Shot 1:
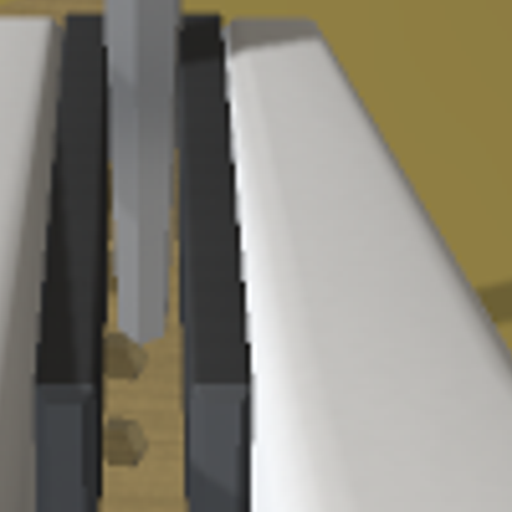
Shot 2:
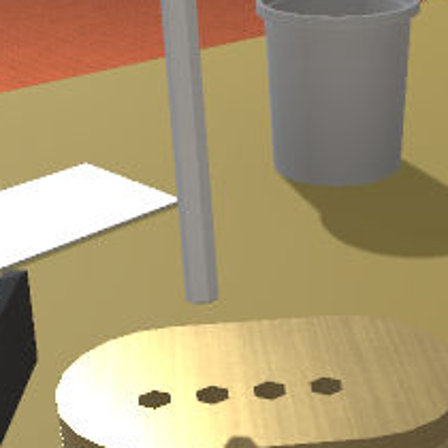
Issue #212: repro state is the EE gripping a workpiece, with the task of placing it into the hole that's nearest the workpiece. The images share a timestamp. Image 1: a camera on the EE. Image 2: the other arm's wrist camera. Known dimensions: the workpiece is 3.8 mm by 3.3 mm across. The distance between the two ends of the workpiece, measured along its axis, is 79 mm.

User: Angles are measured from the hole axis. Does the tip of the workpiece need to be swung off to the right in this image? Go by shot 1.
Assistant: No.

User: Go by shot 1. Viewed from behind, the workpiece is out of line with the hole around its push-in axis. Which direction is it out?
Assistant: Counterclockwise

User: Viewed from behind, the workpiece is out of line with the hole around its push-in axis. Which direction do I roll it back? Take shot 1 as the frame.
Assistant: Clockwise

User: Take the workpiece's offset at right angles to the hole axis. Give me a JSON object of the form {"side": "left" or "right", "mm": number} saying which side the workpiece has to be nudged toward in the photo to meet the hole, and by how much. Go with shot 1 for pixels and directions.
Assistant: {"side": "right", "mm": 1.3}

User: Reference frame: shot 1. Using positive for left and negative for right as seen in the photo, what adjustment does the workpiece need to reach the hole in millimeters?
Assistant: -1.3 mm
